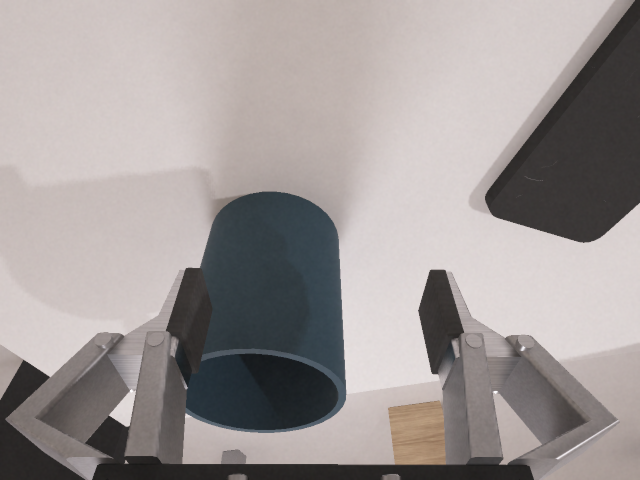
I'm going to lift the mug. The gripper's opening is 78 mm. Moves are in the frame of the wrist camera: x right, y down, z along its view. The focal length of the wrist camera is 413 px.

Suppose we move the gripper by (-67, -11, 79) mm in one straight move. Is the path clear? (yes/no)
no

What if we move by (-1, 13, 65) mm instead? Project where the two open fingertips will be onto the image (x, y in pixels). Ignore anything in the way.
(239, 299) and (390, 300)

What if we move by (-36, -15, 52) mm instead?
(162, 246) and (323, 247)

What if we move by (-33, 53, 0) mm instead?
(115, 437) and (331, 437)

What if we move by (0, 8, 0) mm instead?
(207, 310) and (423, 311)

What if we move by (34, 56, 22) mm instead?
(305, 419) and (492, 419)

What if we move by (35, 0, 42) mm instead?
(308, 278) and (476, 279)

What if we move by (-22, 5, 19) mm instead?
(166, 295) and (357, 296)

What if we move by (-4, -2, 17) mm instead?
(208, 280) and (402, 281)
